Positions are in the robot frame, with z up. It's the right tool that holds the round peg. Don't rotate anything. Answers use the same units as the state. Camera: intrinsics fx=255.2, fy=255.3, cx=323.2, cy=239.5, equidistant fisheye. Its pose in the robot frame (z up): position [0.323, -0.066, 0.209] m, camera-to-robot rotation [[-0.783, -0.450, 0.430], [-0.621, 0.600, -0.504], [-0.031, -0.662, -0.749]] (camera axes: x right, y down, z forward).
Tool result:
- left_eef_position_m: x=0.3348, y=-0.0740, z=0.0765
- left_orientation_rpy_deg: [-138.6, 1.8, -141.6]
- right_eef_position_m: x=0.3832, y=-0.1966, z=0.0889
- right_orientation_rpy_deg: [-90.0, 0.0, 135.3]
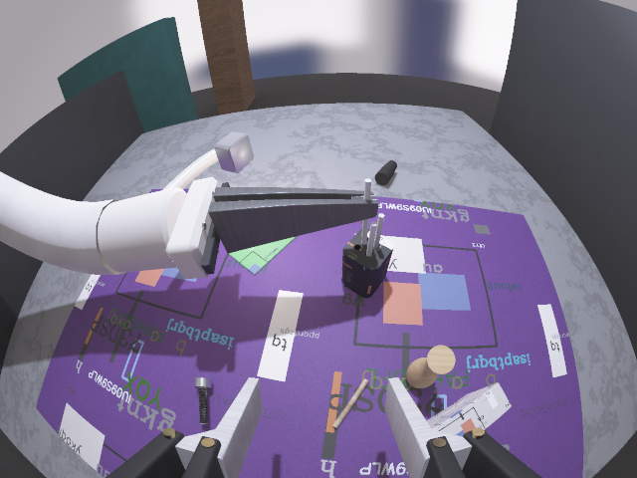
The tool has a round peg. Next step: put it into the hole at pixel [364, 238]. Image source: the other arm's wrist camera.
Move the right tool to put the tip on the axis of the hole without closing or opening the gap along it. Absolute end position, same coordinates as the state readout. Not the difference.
x=0.3854, y=-0.2016, z=0.0889
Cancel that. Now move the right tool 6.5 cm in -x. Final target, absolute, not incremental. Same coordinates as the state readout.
x=0.3182, y=-0.1966, z=0.0889
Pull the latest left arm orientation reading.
[-138.6, 1.8, -141.6]
